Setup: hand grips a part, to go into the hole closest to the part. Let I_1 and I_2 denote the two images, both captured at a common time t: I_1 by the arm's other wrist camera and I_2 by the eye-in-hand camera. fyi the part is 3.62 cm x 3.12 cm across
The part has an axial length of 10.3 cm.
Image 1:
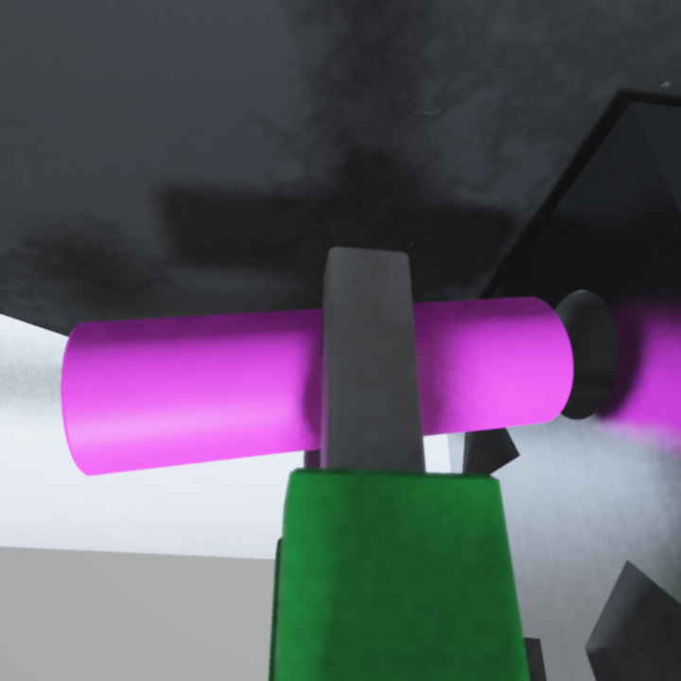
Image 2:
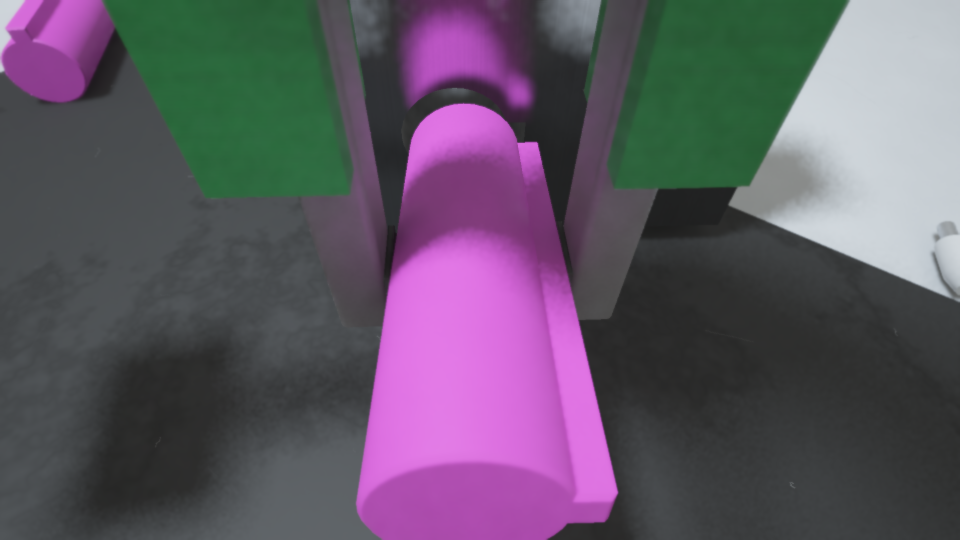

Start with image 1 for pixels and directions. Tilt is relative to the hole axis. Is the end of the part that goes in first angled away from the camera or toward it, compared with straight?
away
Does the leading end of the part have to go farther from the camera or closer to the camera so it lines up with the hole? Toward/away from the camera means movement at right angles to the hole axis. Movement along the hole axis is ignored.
closer
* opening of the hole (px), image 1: (574, 354)
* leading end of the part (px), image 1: (533, 359)
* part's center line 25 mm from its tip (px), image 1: (439, 367)
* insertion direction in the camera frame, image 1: [0.99, 0.06, 0.12]
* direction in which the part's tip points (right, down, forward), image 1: [0.97, -0.07, 0.21]
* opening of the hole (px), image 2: (455, 135)
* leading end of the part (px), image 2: (464, 154)
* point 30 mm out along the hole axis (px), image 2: (457, 205)
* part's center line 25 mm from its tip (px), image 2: (465, 203)
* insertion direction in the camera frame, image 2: [-0.05, -0.77, 0.63]
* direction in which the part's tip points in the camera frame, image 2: [-0.03, -0.66, 0.75]
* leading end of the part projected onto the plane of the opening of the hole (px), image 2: (463, 134)
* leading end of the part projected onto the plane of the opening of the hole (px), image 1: (570, 361)
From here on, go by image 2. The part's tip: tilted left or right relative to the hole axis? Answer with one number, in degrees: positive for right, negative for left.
+1
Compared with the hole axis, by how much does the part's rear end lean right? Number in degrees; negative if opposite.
-1
